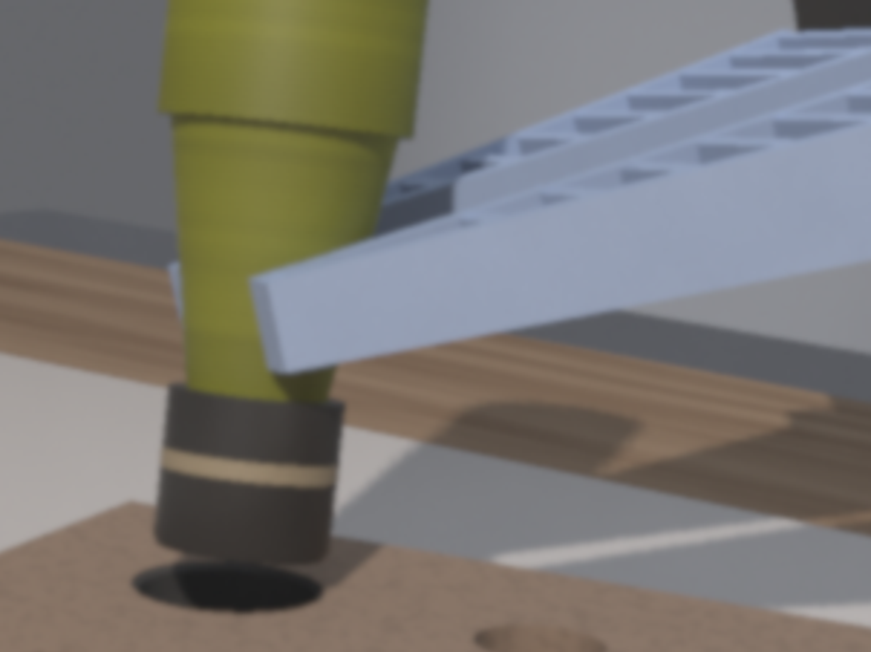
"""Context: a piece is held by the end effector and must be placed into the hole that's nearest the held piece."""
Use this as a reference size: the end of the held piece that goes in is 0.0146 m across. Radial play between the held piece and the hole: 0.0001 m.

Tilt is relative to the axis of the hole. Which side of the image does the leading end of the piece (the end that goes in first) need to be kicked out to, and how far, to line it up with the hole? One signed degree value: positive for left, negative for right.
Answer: -3°
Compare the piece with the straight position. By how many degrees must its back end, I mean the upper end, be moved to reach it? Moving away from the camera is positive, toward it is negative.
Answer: -7°
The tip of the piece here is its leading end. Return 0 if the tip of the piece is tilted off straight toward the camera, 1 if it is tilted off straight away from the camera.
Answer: 0
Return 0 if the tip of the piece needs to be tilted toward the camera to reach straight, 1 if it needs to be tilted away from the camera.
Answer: 1
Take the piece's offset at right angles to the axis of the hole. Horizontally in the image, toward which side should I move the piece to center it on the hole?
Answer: The left.
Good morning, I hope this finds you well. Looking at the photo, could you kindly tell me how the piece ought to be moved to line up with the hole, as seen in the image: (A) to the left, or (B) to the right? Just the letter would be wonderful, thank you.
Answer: A
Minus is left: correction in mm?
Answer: -0.9 mm
